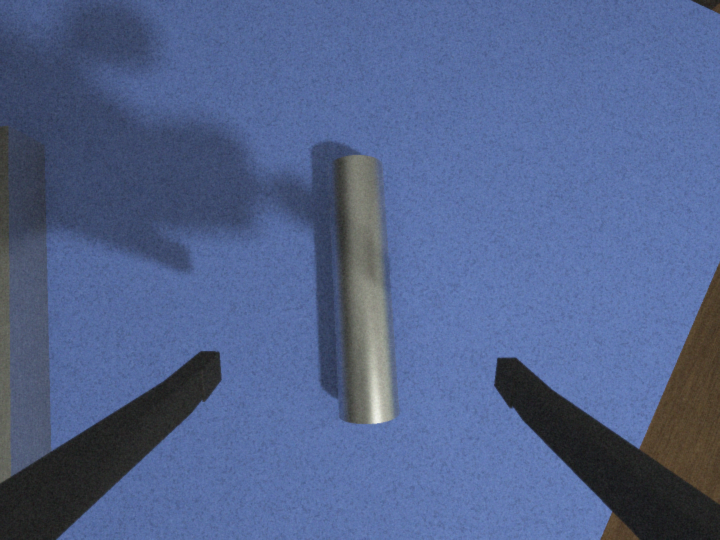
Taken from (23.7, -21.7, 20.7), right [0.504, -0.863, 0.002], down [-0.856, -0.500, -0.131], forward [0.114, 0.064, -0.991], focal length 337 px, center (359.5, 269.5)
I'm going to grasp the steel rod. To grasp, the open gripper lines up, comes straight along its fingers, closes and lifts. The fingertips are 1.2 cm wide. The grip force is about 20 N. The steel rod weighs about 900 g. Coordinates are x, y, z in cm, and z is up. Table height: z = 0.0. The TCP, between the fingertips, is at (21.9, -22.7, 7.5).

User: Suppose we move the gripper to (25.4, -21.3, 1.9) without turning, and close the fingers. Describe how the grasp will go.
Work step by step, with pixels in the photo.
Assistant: Open fingertips: (275, 281) and (462, 285)
Their height above the table: 1.9 cm
Way in: clear.
The fingers overlap it by 1.6 cm from their tips.
Width at the pads: 3.2 cm
Once gripped, the pads press on it about 10° from head-on.
Weight: about 900 g
Center of mass: (361, 285)
The pads can hold that.
Answer: It's held firmly, and lifts cleanly.

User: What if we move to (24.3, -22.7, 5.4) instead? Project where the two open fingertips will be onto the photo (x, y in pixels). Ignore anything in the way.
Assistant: (270, 310) and (501, 315)

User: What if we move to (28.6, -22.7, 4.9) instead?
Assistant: (321, 231) and (538, 236)
